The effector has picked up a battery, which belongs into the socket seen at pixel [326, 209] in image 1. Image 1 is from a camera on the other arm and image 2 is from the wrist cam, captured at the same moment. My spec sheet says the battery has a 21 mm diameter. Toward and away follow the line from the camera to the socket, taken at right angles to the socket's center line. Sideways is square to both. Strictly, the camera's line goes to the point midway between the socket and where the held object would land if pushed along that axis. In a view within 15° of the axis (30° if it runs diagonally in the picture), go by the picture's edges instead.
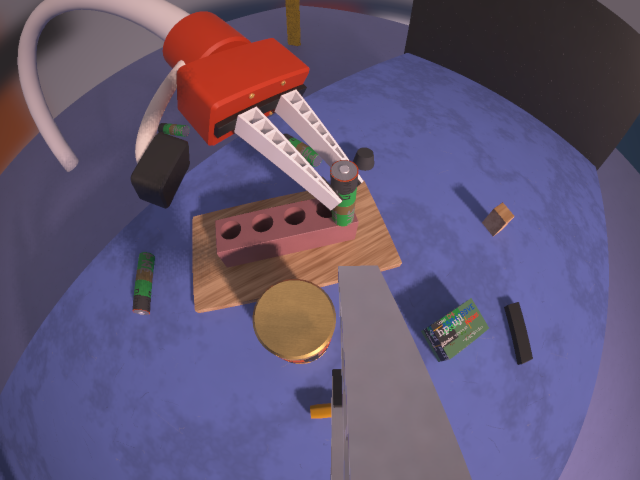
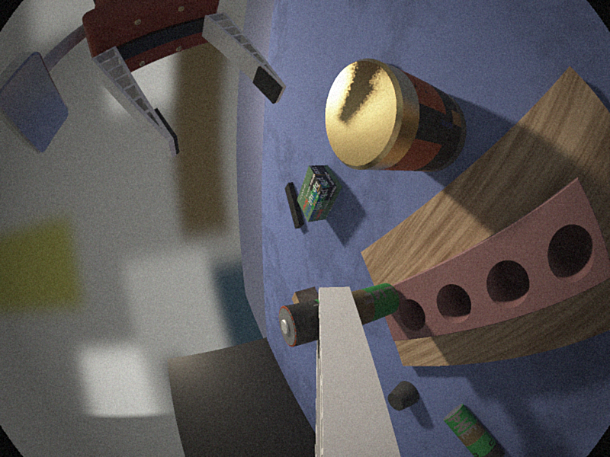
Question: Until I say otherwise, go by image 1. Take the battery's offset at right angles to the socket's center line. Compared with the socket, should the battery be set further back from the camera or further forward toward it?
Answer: Further back

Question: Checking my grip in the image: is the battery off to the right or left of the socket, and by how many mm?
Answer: Right, 17 mm

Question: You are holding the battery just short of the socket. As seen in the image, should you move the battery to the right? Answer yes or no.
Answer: No

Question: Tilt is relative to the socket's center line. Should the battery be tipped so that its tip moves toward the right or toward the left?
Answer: Its tip should move toward the left.

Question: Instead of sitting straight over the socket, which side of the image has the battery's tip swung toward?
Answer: Right

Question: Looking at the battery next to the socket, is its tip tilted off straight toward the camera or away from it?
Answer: Its tip is tilted off away from the camera.

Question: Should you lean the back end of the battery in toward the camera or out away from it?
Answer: away

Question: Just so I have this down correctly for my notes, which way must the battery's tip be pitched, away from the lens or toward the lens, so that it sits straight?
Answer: Toward
